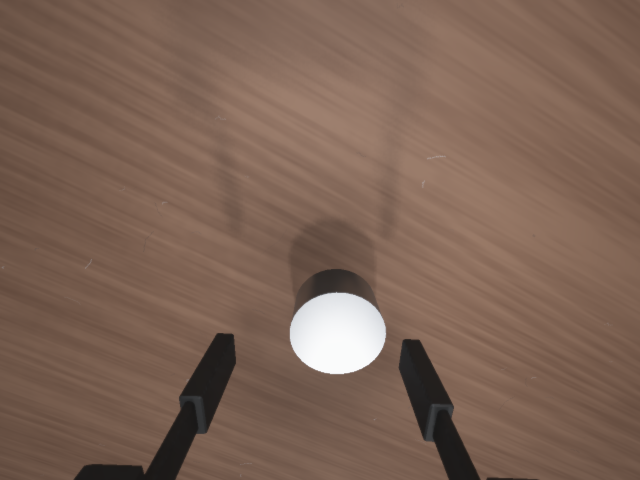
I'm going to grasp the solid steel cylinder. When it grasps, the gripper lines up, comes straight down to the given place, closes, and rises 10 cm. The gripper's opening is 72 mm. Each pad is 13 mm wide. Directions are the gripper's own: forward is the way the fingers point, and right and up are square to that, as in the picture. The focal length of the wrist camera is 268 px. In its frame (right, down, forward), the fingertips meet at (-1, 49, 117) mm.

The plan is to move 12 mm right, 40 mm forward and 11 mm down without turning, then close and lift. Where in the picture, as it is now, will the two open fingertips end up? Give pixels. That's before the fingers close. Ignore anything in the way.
(277, 317) and (399, 321)

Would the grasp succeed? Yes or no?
Yes
